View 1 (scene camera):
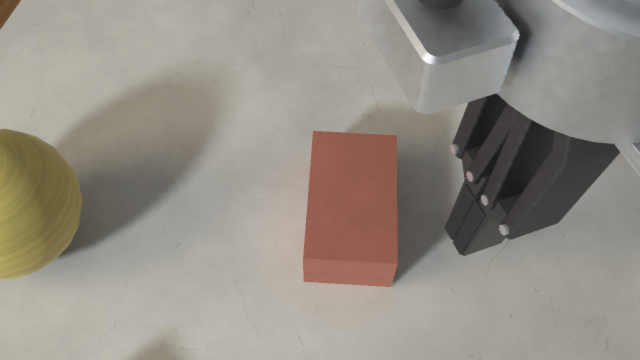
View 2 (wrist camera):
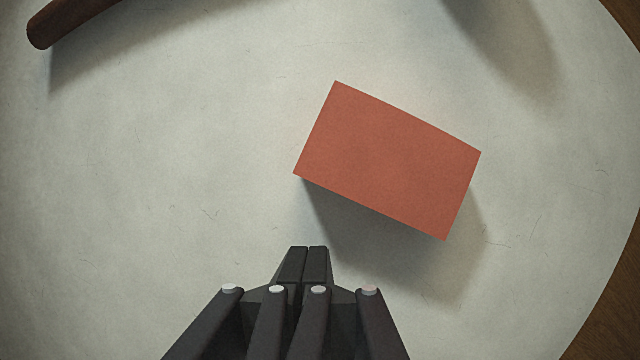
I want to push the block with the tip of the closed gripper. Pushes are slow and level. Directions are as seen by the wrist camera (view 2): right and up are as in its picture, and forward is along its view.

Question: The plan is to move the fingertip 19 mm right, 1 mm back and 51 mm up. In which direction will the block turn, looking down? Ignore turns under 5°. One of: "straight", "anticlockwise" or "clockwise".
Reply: clockwise
